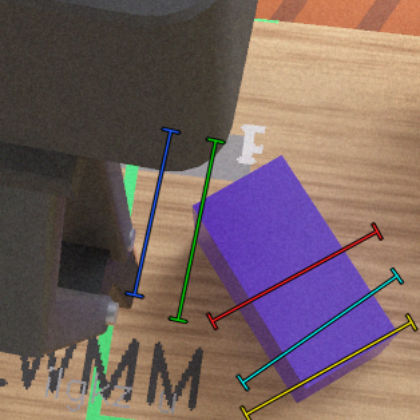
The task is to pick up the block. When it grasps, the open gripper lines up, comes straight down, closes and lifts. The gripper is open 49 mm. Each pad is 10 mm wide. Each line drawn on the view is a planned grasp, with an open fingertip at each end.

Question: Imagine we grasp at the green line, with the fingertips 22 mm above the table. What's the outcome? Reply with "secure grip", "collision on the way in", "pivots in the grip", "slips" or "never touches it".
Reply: slips
